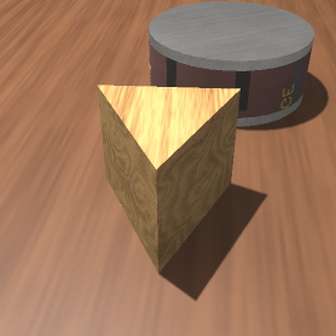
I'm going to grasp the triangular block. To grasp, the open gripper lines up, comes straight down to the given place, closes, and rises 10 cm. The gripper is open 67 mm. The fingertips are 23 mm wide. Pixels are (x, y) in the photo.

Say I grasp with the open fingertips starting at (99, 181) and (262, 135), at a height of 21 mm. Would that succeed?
Yes
